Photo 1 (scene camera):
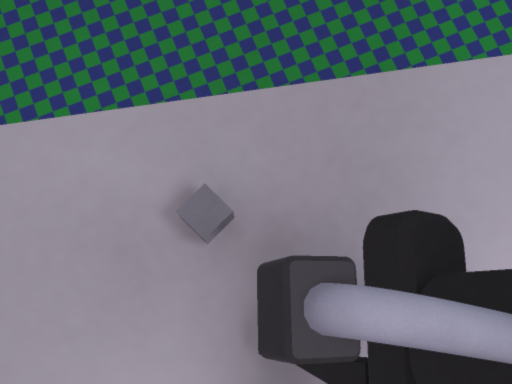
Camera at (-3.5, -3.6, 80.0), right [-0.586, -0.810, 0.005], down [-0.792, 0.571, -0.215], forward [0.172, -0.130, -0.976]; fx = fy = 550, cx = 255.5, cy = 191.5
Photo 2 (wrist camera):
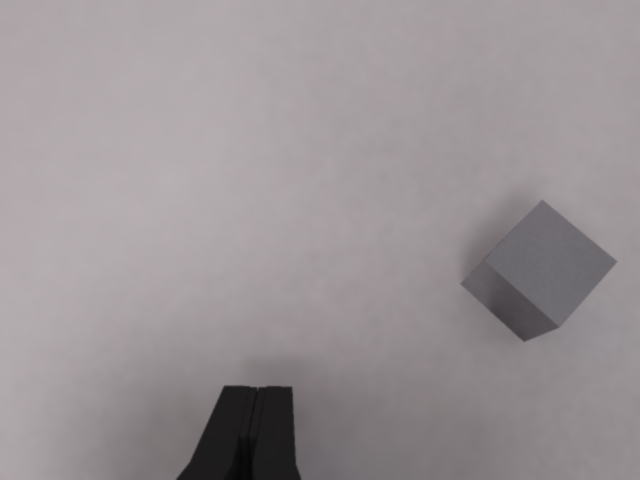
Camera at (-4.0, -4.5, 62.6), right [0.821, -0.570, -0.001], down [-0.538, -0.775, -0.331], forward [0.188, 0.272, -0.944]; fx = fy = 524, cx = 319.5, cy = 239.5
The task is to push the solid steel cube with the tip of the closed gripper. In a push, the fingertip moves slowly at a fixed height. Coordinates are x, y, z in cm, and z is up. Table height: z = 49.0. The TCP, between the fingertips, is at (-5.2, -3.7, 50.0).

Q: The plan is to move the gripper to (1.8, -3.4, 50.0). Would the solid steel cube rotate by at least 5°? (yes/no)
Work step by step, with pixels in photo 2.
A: The push goes from (259, 422) to (485, 245).
In photo 2, it goes mostly right.
The center of mass is at (532, 273).
The push's line passes above the center of mass.
Pushing right, above the center of mass, turns it clockwise.
Answer: yes

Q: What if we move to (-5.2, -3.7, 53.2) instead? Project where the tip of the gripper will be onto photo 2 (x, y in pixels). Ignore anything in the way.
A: (238, 421)
